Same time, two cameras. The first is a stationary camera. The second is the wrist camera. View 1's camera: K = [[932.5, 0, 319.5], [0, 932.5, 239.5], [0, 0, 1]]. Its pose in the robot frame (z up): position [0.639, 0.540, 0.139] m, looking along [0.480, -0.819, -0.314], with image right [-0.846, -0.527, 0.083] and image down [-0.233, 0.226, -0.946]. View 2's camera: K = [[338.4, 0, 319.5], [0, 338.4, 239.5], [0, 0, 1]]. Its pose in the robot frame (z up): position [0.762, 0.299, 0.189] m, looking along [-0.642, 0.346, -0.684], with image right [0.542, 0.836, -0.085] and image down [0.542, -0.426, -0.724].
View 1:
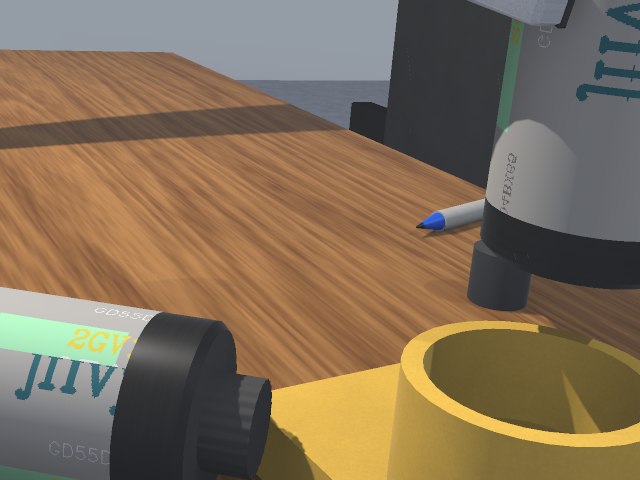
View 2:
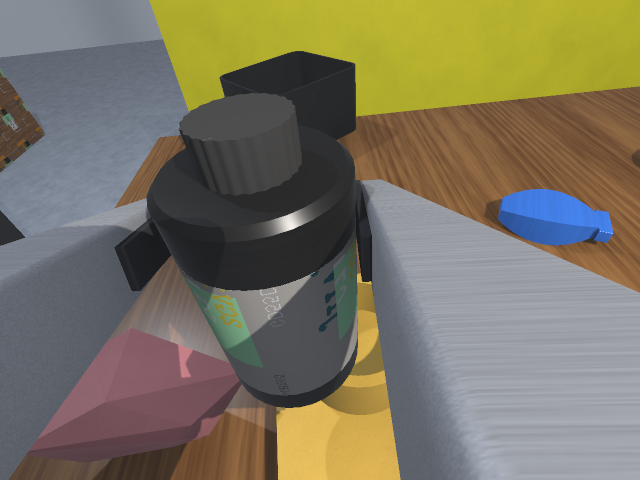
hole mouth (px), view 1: (536, 375)
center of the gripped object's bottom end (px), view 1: (577, 254)
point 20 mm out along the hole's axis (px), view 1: (550, 291)
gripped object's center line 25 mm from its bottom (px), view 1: (596, 156)
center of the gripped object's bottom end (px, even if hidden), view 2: (296, 346)
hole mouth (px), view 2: (356, 323)
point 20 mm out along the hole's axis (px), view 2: (356, 298)
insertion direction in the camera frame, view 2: [0.09, 0.72, 0.68]
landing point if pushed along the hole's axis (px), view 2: (302, 368)
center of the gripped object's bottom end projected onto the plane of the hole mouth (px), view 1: (564, 326)
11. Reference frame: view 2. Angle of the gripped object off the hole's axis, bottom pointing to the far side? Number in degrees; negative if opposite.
-1
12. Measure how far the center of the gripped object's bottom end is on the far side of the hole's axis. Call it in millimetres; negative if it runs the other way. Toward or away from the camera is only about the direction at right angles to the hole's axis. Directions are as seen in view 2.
-19
